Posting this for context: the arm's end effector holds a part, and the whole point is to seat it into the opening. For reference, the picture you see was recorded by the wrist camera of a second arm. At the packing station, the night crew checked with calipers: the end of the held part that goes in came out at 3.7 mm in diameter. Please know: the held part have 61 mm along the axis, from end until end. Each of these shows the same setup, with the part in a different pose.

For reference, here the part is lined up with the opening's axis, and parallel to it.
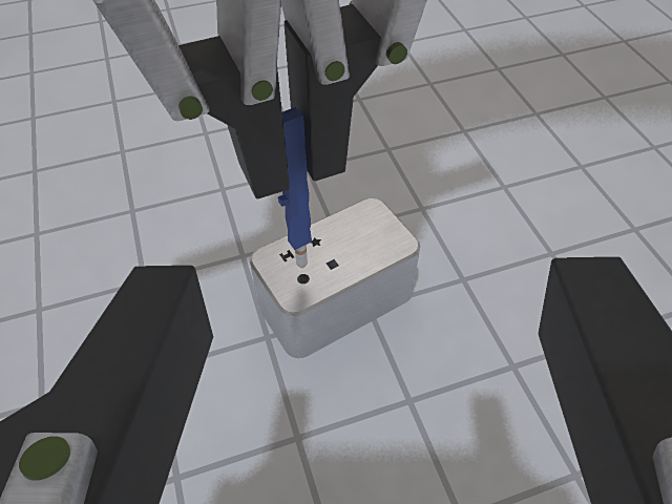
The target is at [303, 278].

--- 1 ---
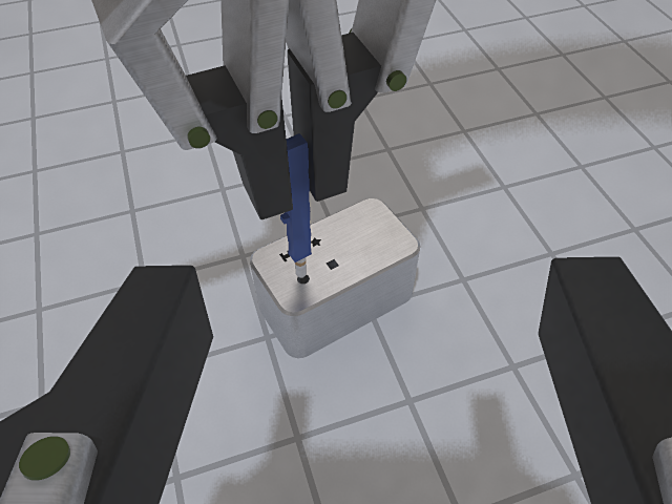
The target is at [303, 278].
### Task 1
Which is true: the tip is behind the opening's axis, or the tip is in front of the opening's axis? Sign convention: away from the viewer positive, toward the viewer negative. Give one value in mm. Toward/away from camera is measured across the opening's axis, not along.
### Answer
1

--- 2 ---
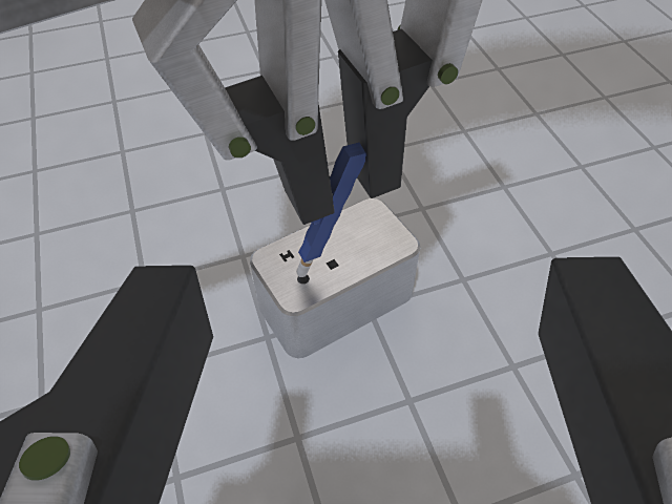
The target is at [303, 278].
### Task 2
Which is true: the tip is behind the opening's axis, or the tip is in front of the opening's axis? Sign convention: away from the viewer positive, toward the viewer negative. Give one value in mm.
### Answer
1

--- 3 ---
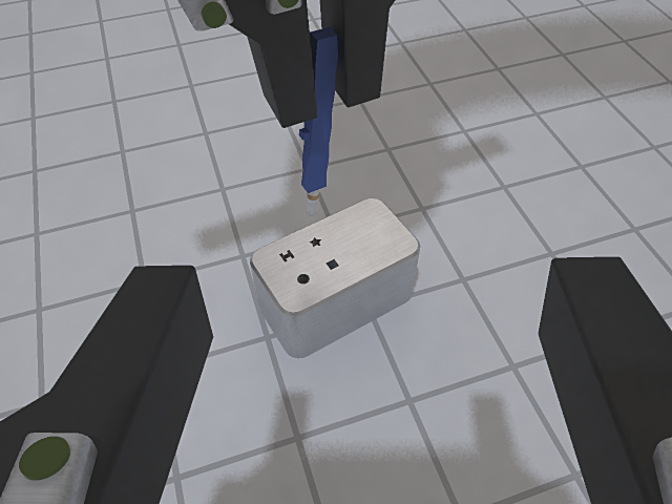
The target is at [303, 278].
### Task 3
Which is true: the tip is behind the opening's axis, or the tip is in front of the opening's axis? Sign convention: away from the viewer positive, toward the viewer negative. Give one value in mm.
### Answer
8
